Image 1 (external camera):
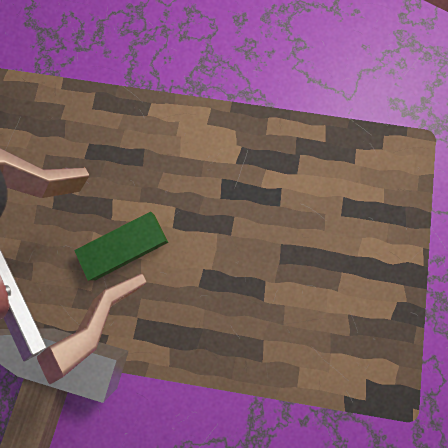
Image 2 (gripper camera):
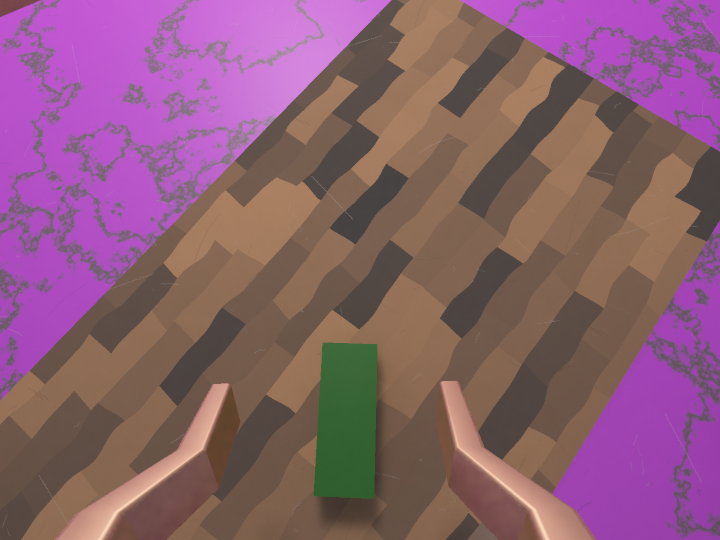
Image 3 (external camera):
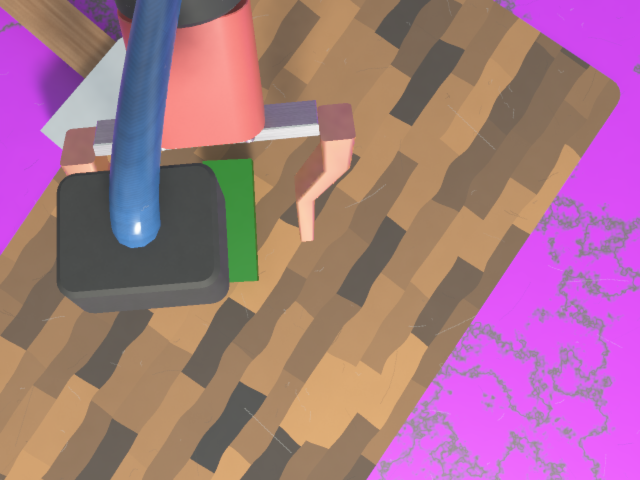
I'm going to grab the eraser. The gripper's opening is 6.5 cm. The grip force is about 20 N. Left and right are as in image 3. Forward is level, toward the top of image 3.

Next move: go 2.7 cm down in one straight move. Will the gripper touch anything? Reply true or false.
false
